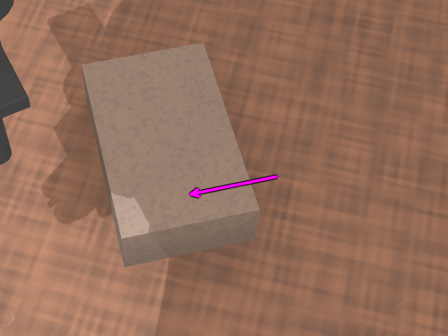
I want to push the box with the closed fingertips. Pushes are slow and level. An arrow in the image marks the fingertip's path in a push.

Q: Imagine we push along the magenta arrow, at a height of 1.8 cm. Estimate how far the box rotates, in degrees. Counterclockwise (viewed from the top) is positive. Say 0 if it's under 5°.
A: -25
